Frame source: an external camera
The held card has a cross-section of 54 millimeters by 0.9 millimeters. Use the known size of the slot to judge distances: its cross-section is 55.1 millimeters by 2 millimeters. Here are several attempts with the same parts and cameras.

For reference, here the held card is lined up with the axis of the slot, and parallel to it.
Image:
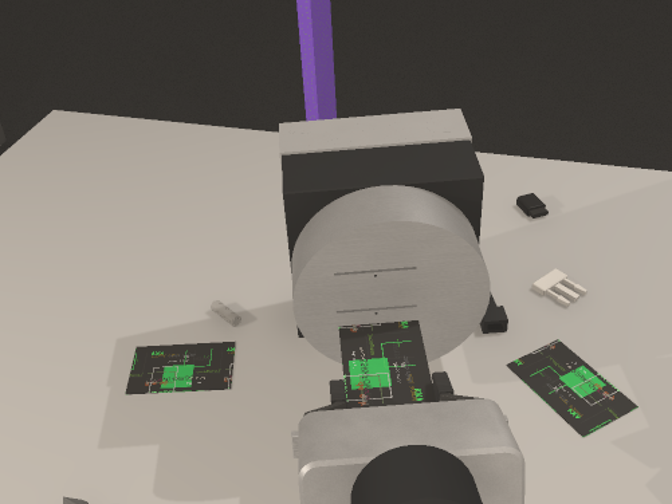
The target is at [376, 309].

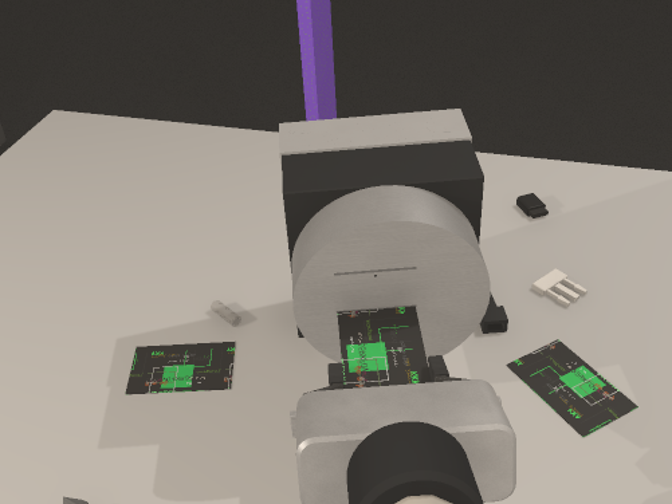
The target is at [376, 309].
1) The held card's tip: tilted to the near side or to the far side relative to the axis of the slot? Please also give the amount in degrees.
0°

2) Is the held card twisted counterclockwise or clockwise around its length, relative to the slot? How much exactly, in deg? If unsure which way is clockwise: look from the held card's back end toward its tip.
0°

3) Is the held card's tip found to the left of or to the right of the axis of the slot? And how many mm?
0 mm

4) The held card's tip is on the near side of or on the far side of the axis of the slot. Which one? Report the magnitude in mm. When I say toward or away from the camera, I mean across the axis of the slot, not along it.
0 mm

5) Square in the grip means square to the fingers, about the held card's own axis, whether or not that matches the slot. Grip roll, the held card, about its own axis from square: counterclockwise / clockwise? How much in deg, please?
0°

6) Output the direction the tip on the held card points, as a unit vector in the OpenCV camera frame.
[-0.03, -0.61, 0.79]

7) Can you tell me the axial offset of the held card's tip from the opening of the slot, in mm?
0 mm

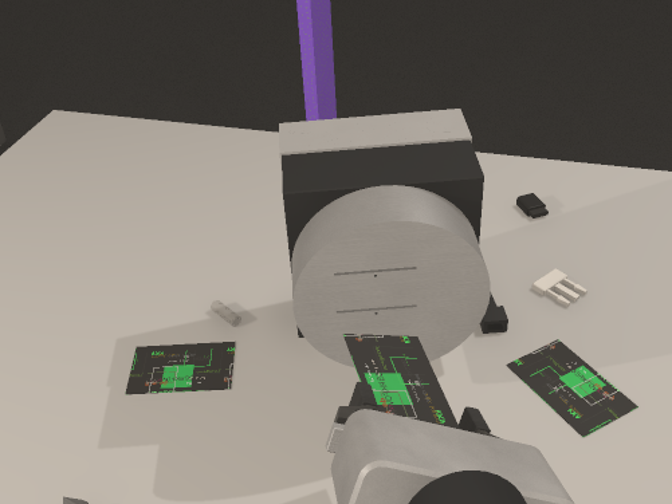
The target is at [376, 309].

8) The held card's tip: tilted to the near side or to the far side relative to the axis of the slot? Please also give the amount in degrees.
near side, 7°

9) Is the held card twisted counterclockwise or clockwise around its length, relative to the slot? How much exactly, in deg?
clockwise, 21°

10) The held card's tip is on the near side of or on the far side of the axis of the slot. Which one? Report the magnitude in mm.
near side, 7 mm

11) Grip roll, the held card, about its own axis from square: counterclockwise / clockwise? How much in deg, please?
0°

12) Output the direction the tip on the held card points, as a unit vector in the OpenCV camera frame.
[-0.24, -0.66, 0.72]

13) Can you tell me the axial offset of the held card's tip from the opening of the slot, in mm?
34 mm

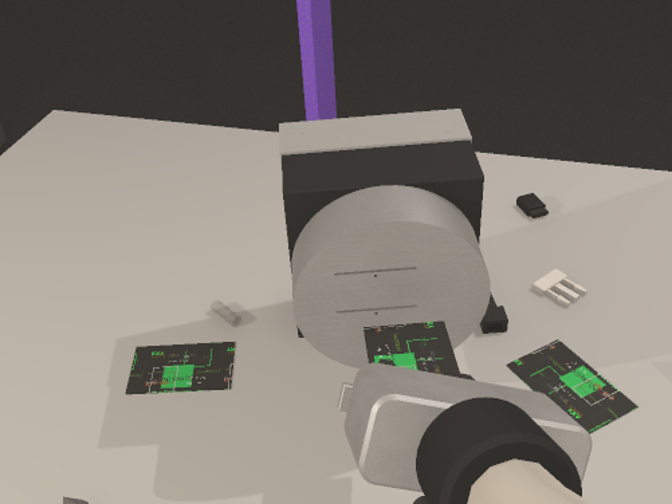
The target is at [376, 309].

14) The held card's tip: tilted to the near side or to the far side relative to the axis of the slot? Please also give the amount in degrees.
far side, 9°

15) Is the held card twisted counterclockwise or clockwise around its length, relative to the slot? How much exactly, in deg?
0°

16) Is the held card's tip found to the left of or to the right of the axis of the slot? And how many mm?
right, 16 mm

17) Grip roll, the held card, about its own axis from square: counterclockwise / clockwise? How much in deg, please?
counterclockwise, 18°

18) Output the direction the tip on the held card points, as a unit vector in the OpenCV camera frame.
[-0.02, -0.48, 0.88]

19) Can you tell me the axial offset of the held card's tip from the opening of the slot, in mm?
19 mm

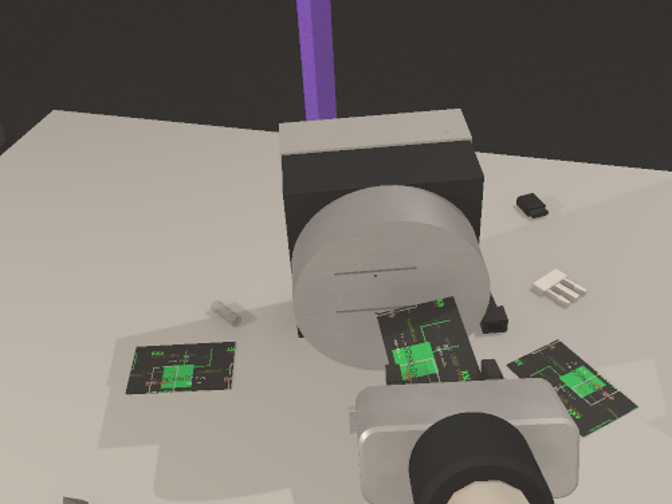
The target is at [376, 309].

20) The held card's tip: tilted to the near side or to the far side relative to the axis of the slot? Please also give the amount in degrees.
near side, 8°

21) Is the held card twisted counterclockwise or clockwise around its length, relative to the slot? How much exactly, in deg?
counterclockwise, 7°

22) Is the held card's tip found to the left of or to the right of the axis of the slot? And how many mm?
right, 26 mm

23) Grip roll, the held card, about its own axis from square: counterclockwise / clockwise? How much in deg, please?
counterclockwise, 7°

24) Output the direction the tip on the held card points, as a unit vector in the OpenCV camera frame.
[-0.14, -0.70, 0.70]

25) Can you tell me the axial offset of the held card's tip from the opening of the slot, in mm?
2 mm

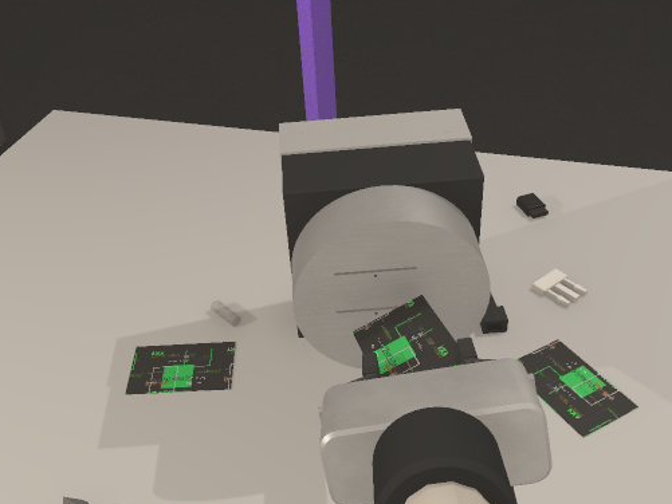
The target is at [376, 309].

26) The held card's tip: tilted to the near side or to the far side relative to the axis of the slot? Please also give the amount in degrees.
far side, 12°

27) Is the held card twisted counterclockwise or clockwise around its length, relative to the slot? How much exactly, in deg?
counterclockwise, 20°

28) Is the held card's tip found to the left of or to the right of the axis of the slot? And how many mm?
right, 7 mm

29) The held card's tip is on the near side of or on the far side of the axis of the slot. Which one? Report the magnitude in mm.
0 mm

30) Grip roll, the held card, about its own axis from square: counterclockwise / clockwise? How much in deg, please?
counterclockwise, 14°

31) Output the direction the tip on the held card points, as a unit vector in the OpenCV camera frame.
[-0.19, -0.40, 0.89]

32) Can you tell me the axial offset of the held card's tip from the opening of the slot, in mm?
7 mm

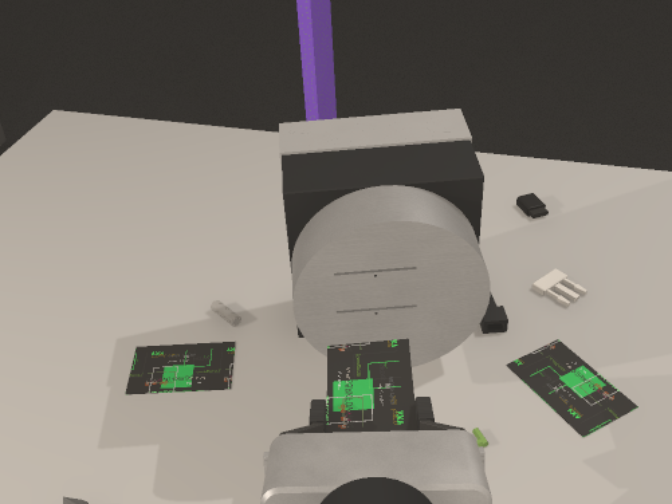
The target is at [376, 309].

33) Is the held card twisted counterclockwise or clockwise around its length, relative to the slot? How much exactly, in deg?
counterclockwise, 5°

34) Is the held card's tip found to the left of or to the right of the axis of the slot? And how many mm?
left, 9 mm

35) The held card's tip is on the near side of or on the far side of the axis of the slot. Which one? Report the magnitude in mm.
far side, 3 mm

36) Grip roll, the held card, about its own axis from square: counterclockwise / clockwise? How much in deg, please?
counterclockwise, 5°

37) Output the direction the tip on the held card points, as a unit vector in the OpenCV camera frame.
[0.03, -0.62, 0.78]

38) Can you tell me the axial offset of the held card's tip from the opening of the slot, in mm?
28 mm

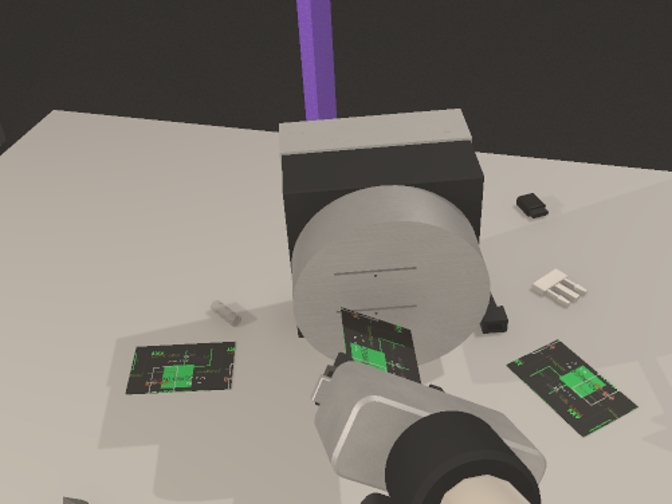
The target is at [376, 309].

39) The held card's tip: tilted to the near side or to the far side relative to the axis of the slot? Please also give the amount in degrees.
0°

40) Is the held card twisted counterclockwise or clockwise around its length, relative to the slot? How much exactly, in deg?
clockwise, 29°

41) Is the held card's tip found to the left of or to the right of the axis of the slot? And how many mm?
left, 1 mm

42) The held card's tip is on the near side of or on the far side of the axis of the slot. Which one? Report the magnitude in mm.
far side, 4 mm

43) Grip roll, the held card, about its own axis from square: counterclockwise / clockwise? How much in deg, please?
0°

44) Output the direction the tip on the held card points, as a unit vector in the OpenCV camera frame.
[-0.04, -0.61, 0.79]

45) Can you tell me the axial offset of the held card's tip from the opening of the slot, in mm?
5 mm
